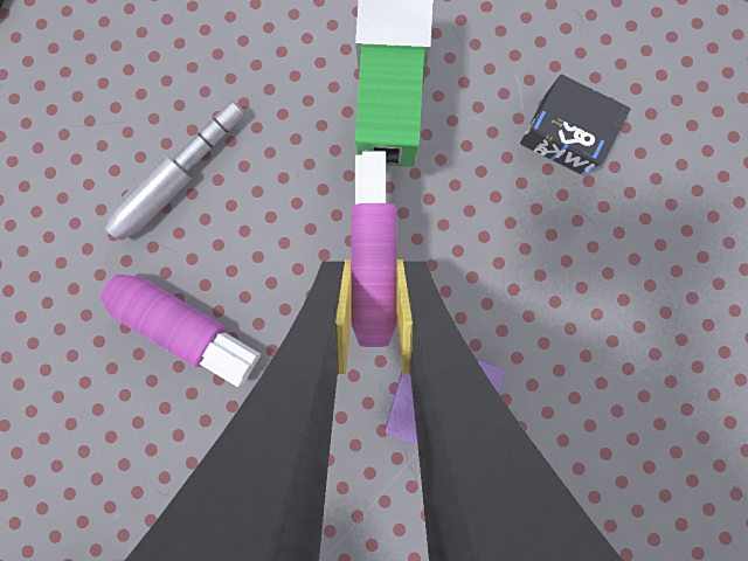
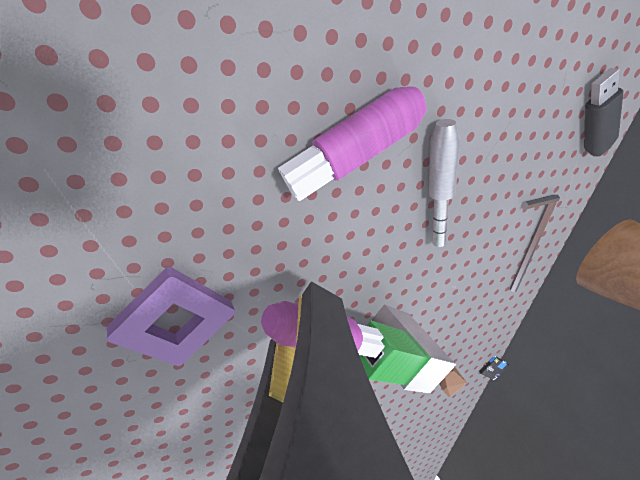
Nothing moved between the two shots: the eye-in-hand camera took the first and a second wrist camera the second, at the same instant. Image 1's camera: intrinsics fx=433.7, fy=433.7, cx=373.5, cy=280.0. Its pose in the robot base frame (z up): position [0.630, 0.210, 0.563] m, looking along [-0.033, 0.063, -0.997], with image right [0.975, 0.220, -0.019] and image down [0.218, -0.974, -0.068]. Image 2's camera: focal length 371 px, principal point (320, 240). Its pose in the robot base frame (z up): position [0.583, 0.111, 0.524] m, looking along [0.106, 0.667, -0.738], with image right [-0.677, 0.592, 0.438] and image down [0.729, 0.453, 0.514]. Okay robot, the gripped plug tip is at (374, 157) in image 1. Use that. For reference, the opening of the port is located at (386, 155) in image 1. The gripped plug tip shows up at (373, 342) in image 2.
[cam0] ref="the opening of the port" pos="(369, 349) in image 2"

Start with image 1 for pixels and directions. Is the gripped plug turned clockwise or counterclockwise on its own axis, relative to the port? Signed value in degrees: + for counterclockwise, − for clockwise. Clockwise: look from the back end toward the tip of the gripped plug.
-1
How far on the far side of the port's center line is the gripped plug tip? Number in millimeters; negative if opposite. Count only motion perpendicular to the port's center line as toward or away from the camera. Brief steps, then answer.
Image 1: tip at (374, 157), port at (386, 155)
Image 2: tip at (373, 342), port at (369, 349)
Let g be the gap along the axis, d the offset away from image 1's camera, and s the offset to the right in image 1
s ≈ -3.7 mm
In image 1 it looks 0.7 mm out along the axis: 0.94 g + 0.34 d + 0.01 s = 0.7
In image 2 it looks -3.3 mm across the axis (down is positive): -0.59 d + 0.81 s = -3.3
Solving: g = 0.6 mm, d = 0.5 mm
Final answer: 0.5
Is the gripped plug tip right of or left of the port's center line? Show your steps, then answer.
Tip at (374, 157), port at (386, 155)
Gap along the axis ≈ 0.6 mm
Pushed straight in, it lands at (374, 155)
Its miss has a component of 12.5 px left
Scale that way ≈ 3.36 px/mm
Offset = 12.5 / 3.36 = 3.7 mm
Final answer: left
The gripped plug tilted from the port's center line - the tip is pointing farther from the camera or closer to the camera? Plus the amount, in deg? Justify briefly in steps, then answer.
If it were straight, the gripped plug would be seen about 70° from end-on
It's seen about 73° from end-on
Its back end leans 73 - 70 = 3° farther from the camera, so its tip points closer to the camera
Final answer: closer, 3 deg
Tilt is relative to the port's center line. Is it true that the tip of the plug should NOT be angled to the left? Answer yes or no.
yes
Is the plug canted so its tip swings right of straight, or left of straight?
Left
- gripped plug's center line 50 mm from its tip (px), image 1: (374, 325)
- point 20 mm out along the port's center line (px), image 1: (382, 222)
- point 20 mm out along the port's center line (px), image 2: (340, 342)
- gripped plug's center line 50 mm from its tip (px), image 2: (282, 322)
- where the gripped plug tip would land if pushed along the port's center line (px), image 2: (374, 342)
